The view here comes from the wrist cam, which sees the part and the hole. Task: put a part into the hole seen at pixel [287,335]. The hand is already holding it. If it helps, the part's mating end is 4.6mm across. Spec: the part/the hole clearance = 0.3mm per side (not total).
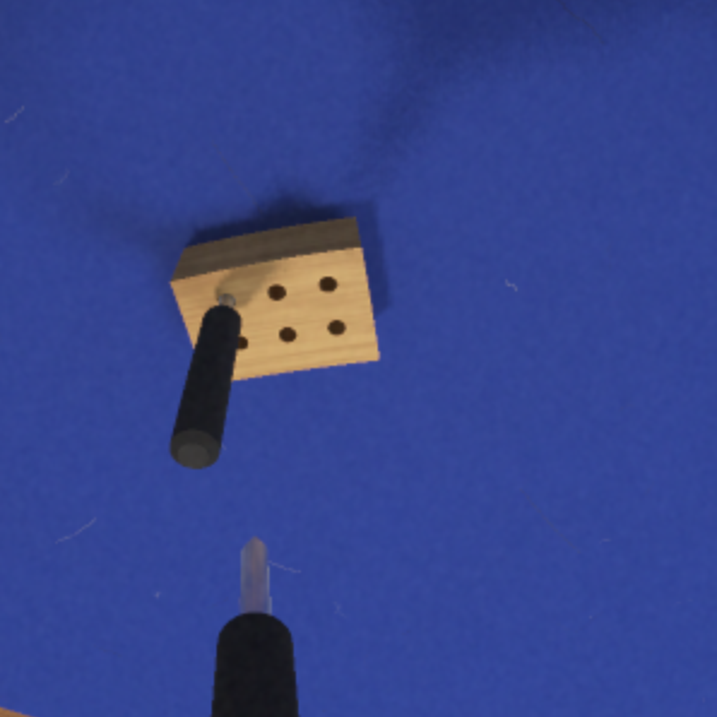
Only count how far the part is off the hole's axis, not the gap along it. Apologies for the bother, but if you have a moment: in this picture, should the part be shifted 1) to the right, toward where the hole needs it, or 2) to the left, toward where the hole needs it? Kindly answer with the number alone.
1
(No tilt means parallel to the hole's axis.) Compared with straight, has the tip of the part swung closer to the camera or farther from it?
farther
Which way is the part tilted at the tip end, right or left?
Left
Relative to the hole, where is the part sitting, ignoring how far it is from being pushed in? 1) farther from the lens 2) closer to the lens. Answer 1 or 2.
2
